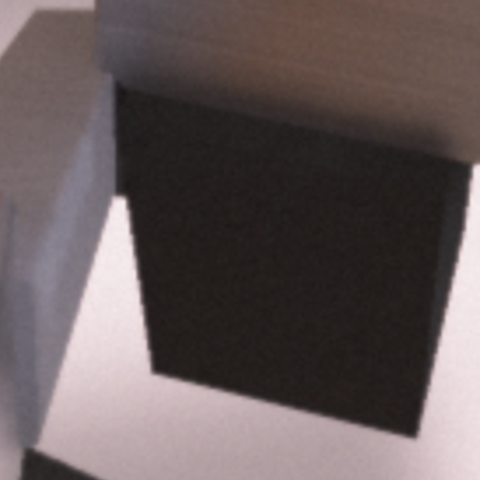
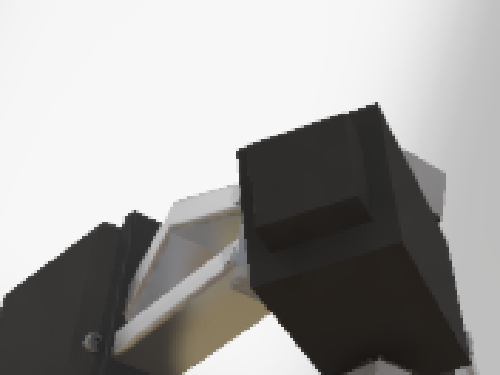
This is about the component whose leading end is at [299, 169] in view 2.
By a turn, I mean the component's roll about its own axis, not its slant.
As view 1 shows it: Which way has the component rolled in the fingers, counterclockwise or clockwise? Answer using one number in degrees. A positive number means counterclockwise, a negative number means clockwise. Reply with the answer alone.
-14.3

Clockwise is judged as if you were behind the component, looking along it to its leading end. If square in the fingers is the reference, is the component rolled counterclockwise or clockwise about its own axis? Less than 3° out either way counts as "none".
Clockwise

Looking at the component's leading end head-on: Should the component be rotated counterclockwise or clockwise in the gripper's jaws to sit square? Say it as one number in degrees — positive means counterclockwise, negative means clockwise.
-14.3

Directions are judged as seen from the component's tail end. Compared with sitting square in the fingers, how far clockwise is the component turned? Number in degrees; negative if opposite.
14.3
